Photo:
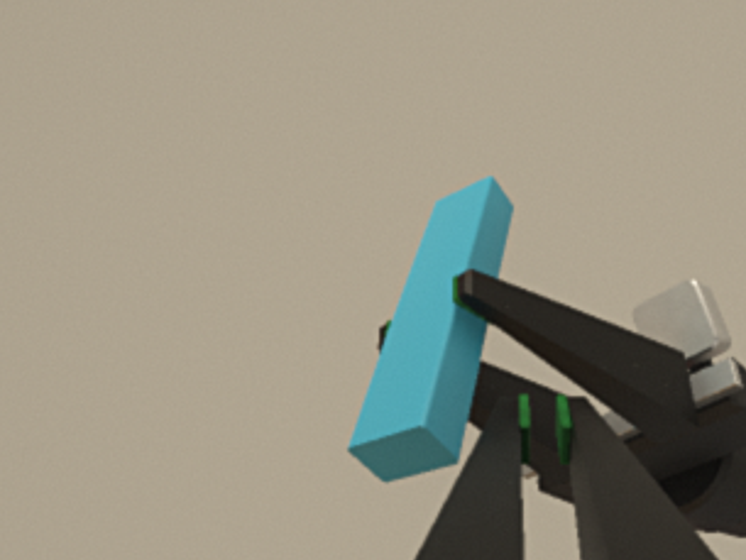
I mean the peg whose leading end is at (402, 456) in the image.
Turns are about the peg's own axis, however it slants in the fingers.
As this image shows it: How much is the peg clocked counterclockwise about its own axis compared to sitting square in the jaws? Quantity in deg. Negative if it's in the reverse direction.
-10
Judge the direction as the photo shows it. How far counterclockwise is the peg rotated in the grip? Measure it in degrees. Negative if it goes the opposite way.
-10
